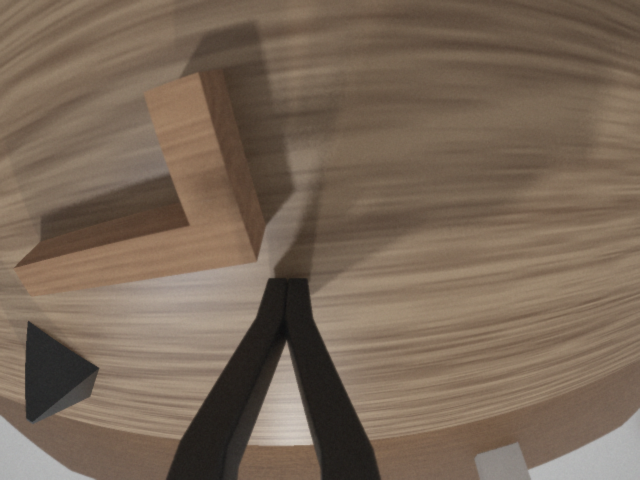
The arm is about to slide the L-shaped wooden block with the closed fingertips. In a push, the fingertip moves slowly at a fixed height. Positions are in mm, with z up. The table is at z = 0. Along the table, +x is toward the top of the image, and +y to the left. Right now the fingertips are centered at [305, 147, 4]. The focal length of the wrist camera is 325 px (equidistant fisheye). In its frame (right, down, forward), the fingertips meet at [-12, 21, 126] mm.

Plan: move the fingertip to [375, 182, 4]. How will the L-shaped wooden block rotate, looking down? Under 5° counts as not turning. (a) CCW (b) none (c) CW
a
